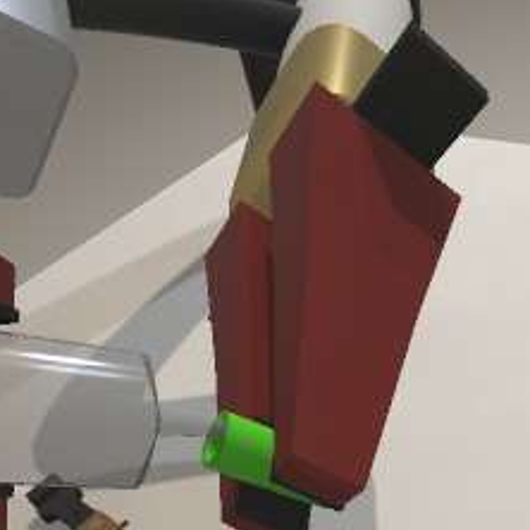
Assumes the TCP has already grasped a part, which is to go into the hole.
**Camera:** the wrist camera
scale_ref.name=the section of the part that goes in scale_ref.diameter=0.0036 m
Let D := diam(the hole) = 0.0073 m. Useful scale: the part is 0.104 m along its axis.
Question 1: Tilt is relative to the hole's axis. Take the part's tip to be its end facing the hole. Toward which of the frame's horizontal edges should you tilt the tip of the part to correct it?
Toward the bottom edge
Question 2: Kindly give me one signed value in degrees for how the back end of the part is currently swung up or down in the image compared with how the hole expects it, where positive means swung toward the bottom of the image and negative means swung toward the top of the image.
+15°
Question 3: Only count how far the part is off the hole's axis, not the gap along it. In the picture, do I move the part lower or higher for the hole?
Move it lower in the picture.
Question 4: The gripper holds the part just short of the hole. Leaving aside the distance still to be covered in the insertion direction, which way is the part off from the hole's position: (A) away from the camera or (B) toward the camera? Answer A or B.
B
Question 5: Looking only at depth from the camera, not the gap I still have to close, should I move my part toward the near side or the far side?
Toward the far side.
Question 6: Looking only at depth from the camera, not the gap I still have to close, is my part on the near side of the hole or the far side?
It's on the near side.
